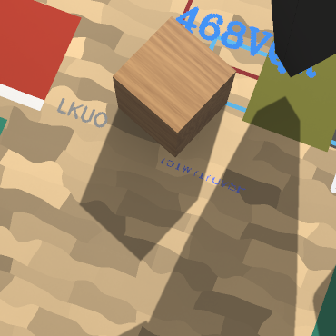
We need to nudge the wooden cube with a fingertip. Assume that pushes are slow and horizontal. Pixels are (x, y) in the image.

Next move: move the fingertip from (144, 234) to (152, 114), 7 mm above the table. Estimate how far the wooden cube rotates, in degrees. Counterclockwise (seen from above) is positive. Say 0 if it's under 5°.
-19
